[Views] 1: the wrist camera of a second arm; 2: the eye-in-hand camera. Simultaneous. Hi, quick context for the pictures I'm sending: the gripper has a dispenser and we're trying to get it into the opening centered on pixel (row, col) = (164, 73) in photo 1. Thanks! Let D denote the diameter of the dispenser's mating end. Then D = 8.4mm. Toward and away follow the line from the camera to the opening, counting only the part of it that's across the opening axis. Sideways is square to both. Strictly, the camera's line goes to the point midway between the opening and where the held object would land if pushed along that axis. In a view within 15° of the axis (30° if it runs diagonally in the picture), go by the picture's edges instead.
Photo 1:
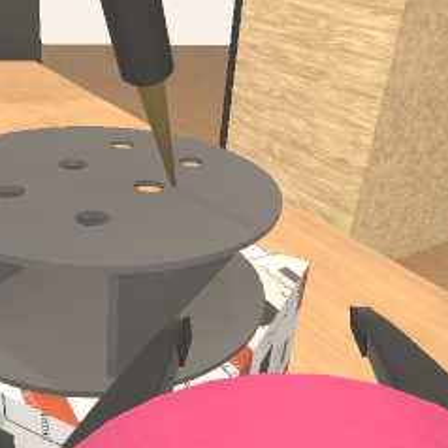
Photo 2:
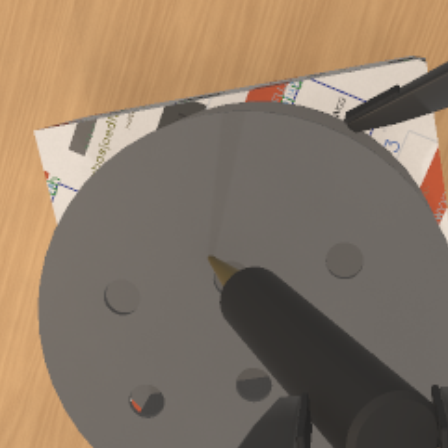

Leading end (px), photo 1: (173, 185)
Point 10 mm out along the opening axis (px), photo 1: (72, 135)
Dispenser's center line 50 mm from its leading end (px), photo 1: (139, 33)
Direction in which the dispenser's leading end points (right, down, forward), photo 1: [0.11, 0.70, 0.71]
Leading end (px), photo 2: (210, 258)
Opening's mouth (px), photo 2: (253, 385)
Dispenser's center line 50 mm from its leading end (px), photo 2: (266, 313)
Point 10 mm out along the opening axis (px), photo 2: (249, 399)
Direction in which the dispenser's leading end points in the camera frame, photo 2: [-0.32, -0.24, 0.92]
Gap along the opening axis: 0.5 mm
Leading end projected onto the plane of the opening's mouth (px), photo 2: (211, 257)
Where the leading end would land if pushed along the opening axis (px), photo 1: (173, 186)
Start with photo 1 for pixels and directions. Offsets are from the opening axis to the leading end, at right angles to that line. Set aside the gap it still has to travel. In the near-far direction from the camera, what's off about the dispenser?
It's too near the camera.
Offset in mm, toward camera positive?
16.1 mm
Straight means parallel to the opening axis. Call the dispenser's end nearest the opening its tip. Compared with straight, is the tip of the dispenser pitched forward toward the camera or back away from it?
The tip is pitched back away from the camera.
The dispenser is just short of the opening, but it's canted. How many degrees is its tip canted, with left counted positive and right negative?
-14.9°
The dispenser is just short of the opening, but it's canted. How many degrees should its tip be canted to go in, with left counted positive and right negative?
+14.9°
